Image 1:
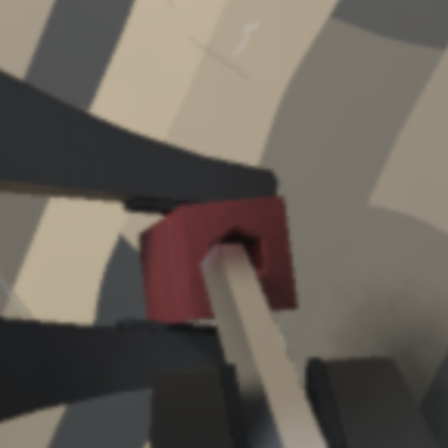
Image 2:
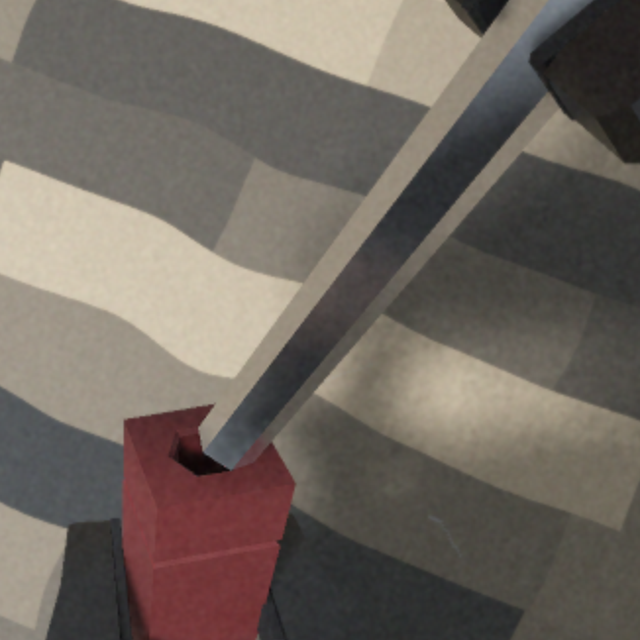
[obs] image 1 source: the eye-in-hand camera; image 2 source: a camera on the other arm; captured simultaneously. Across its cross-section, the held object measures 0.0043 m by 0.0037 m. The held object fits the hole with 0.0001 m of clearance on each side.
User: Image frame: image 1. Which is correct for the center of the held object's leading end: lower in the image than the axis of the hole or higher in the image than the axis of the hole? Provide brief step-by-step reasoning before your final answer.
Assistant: Tip at (226, 265), hole at (239, 257)
Gap along the axis ≈ 1.6 mm
Pushed straight in, it lands at (222, 266)
Its miss has a component of 9.6 px down in the image
Scale that way ≈ 12.08 px/mm
Offset = 9.6 / 12.08 = 0.8 mm
Answer: Lower
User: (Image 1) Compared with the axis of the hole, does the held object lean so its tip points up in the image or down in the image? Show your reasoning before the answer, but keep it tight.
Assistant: Tip at (226, 265)
30 mm back along its center line: (279, 418)
If it were straight, that would be at (345, 226)
The difference has a component of 190.9 px down in the image
At about 17.92 px/mm, that's 190.9 / 17.92 = 10.7 mm
Its tail end leans asin(10.7 / 30) = 21° that way, so its tip points up in the image
Answer: Up
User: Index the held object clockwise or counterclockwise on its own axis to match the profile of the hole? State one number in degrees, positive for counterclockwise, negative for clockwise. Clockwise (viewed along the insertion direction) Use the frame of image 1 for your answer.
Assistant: -21
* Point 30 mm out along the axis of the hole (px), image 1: (361, 216)
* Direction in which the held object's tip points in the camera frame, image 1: [0.07, -0.26, 0.96]
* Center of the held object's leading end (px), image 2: (223, 447)
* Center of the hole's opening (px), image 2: (205, 449)
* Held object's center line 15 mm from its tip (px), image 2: (359, 275)
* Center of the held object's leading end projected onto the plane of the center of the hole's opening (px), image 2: (221, 463)
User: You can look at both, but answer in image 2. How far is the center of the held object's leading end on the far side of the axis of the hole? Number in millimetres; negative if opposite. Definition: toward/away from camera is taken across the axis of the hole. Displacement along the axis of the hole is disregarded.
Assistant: -1.2
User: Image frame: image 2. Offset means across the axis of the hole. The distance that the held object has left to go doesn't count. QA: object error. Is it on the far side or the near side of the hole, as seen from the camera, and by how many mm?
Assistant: Near side, 1.2 mm
